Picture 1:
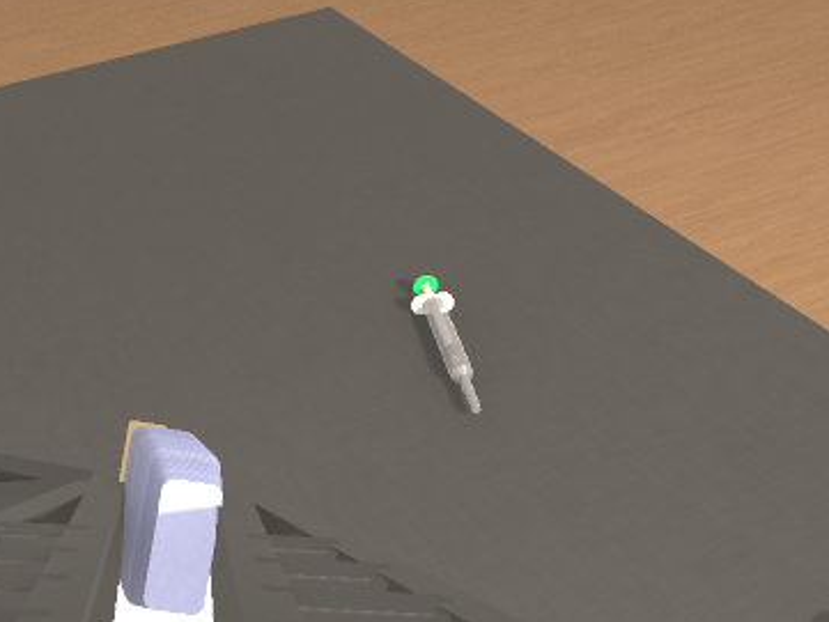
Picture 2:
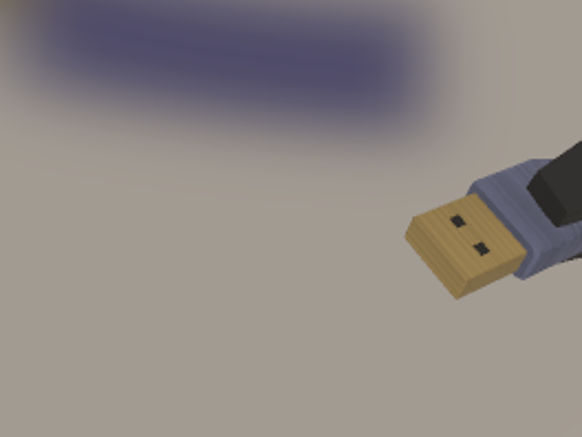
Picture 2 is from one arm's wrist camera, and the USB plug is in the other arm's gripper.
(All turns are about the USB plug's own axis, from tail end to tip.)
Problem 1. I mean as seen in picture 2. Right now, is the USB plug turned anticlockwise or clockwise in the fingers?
anticlockwise

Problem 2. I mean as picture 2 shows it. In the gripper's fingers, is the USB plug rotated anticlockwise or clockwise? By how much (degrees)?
8° anticlockwise

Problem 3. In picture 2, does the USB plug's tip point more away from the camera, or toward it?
toward
